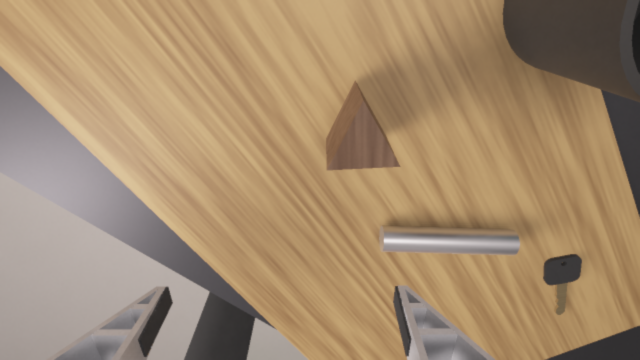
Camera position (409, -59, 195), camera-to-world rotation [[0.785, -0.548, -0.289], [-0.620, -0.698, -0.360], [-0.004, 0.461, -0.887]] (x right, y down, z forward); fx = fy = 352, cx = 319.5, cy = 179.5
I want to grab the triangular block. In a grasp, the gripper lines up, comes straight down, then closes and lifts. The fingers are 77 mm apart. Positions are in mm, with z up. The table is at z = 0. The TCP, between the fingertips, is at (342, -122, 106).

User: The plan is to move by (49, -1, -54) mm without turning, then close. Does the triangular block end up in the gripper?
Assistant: No

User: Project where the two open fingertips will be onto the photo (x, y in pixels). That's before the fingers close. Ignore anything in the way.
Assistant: (291, 155) and (466, 154)

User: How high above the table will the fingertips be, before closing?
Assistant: 52 mm

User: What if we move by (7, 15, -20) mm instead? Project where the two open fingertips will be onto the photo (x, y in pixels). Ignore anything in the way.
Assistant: (173, 222) and (378, 221)

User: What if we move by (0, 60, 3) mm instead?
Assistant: (1, 177) and (278, 175)

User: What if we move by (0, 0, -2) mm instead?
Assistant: (173, 290) and (392, 289)

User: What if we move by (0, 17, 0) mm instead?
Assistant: (130, 263) and (364, 263)

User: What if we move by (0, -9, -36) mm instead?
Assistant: (217, 245) and (390, 244)

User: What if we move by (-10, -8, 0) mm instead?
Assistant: (169, 318) and (382, 318)

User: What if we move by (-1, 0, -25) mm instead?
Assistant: (191, 250) and (379, 249)
